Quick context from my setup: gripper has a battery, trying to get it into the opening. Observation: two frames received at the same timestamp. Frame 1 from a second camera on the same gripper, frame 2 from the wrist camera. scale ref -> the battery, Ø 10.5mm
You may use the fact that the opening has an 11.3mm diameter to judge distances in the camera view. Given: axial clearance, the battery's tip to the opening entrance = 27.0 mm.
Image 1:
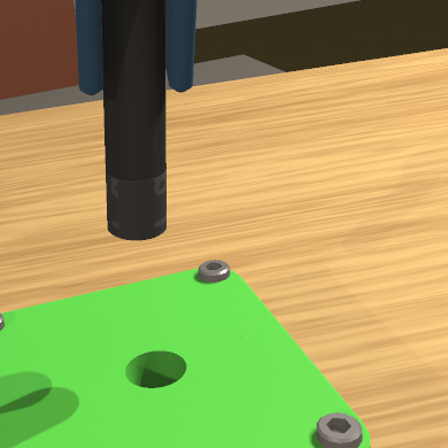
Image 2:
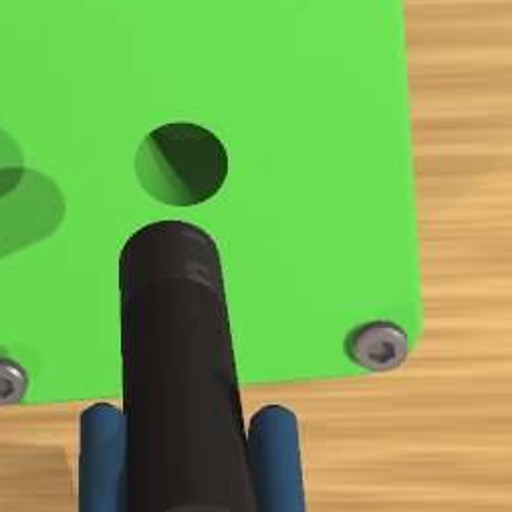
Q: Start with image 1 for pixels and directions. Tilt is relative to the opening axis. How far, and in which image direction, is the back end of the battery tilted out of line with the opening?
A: 5° to the right
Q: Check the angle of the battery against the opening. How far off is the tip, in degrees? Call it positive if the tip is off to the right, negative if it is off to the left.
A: -5°
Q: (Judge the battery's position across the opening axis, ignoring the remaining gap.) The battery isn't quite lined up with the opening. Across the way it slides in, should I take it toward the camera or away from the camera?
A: toward
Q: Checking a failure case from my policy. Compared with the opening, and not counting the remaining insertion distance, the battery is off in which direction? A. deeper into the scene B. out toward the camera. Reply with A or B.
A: A
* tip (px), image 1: (137, 228)
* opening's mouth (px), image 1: (155, 368)
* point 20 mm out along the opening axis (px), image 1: (143, 270)
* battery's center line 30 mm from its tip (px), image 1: (133, 63)
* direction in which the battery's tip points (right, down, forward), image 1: [0.02, 0.96, 0.28]
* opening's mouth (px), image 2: (181, 165)
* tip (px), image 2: (169, 262)
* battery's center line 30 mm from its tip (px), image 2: (185, 445)
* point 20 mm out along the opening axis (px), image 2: (173, 249)
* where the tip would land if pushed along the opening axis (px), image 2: (180, 145)
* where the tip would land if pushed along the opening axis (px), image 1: (153, 360)
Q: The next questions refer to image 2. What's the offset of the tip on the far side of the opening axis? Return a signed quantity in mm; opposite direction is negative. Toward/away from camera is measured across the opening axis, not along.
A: -2.6
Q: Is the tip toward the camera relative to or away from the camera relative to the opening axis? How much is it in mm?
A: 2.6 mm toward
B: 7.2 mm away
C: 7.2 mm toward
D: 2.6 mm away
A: A
